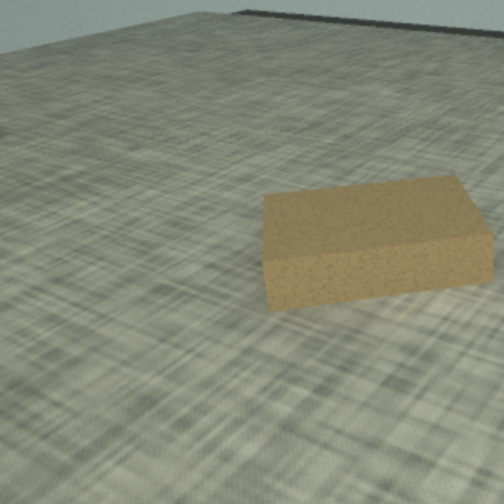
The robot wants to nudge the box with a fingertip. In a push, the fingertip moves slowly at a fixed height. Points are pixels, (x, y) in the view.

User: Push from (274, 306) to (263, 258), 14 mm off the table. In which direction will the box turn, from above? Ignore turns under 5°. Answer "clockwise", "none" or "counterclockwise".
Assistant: clockwise

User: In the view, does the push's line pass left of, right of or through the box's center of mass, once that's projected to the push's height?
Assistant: Left of it
